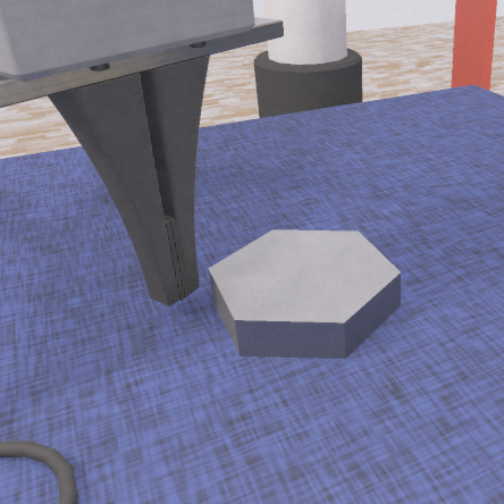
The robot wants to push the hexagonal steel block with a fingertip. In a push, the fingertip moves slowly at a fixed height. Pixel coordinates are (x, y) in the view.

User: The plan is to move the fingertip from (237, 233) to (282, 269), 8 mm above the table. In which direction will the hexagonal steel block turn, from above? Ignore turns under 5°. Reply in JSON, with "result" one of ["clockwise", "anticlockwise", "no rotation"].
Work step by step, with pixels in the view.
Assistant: In the view, it goes mostly right.
The center of mass is at (305, 287).
The push's line passes through the center of mass.
Pushing right, through the center of mass, slides it with almost no turn.
Answer: {"result": "no rotation"}
